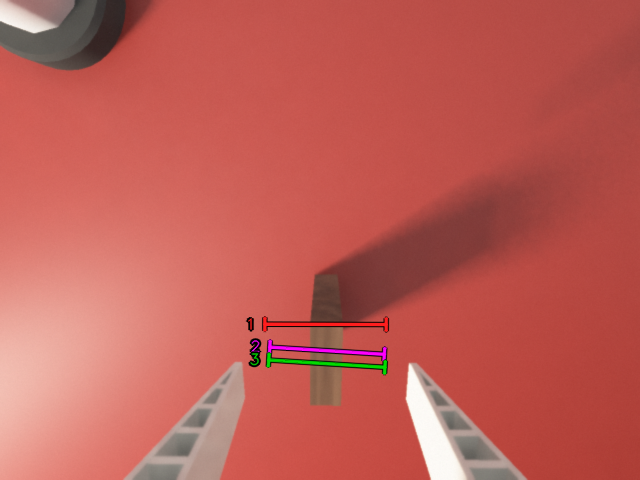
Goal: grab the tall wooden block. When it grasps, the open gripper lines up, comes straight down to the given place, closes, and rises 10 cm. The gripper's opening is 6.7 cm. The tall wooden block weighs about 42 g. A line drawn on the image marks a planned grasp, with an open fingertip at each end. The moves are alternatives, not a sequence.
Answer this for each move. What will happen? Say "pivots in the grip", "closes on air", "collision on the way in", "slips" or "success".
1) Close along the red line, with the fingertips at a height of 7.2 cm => success
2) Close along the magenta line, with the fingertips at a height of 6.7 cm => success
